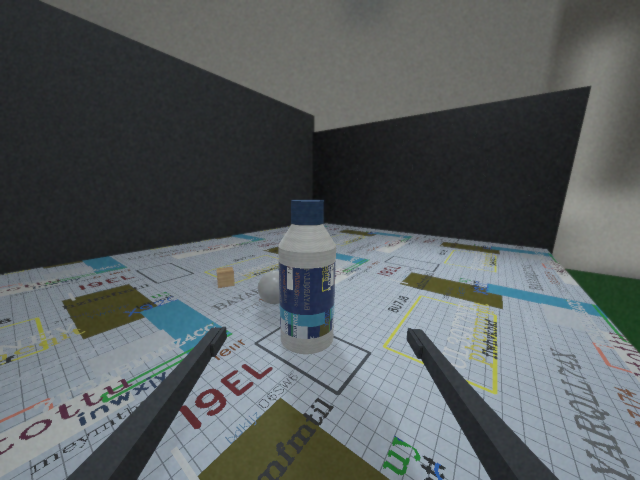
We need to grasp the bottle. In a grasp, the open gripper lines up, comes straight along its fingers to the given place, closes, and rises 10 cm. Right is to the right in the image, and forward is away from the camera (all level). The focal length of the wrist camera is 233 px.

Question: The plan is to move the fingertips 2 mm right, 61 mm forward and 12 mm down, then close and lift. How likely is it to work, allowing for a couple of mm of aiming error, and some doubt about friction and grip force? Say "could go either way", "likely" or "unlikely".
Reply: unlikely

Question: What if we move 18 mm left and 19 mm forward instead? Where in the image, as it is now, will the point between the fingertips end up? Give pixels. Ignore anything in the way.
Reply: (290, 315)

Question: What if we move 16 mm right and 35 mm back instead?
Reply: (351, 379)

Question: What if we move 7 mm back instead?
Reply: (316, 340)

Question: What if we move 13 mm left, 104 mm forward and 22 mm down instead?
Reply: (305, 291)

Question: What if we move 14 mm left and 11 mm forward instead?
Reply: (295, 322)

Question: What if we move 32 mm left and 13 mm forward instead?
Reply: (268, 320)

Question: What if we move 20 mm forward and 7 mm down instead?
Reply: (317, 323)

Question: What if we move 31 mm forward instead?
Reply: (317, 307)
